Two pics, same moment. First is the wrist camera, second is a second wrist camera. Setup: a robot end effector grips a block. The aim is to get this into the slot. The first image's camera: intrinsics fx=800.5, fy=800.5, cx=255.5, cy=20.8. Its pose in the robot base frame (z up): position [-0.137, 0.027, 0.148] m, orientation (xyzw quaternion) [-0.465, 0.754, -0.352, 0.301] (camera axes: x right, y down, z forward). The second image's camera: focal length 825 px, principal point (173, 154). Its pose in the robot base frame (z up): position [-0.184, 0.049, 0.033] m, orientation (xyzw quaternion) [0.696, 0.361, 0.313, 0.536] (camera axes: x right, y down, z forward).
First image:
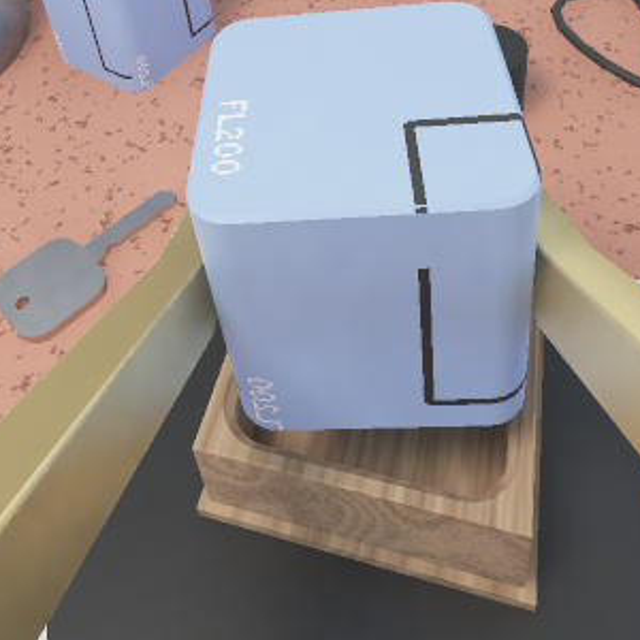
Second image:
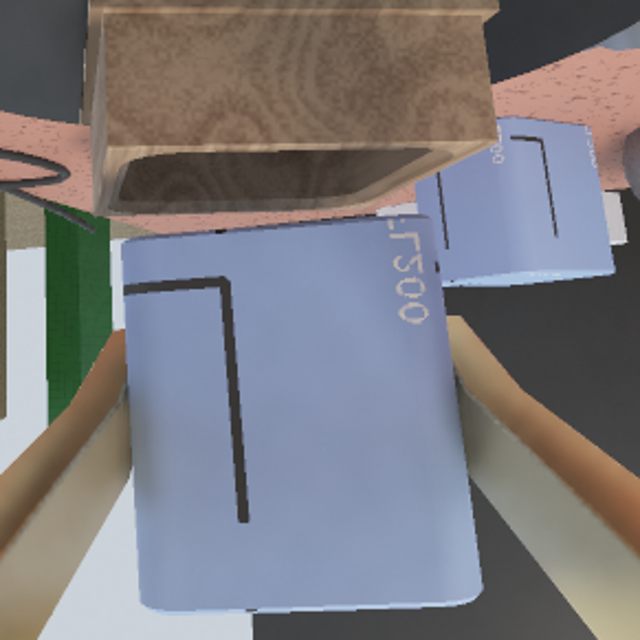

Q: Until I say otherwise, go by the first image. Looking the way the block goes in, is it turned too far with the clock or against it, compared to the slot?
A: Against it
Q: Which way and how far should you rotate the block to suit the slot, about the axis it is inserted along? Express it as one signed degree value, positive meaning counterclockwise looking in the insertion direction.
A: -14°
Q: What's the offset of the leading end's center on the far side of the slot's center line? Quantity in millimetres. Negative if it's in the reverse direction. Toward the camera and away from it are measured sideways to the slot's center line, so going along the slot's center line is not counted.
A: 0.3
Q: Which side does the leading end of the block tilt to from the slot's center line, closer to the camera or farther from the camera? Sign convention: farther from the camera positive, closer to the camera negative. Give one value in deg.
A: -1
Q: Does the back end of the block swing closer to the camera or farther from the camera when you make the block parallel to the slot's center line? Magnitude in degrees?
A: 1 degree closer
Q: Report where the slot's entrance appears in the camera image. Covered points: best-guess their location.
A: (381, 337)
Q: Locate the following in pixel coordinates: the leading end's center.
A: (373, 305)
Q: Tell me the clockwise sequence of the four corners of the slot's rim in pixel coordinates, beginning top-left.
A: (293, 221), (518, 257), (504, 499), (222, 429)
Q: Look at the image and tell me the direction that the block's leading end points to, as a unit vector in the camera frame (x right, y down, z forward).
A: [0.14, 0.82, 0.55]
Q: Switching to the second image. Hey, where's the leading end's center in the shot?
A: (273, 241)
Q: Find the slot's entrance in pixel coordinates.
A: (262, 186)
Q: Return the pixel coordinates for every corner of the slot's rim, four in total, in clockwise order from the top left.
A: (136, 156), (457, 150), (349, 206), (115, 213)
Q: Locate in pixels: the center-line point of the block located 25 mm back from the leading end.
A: (287, 390)
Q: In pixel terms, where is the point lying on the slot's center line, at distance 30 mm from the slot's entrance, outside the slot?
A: (276, 361)
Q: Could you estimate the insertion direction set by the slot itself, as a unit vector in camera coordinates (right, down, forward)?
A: [-0.05, -0.97, 0.23]
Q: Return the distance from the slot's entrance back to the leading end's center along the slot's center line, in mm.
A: 9.7
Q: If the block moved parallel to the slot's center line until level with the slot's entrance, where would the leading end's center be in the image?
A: (269, 186)
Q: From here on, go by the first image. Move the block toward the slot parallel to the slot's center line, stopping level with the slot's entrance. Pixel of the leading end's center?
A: (375, 336)
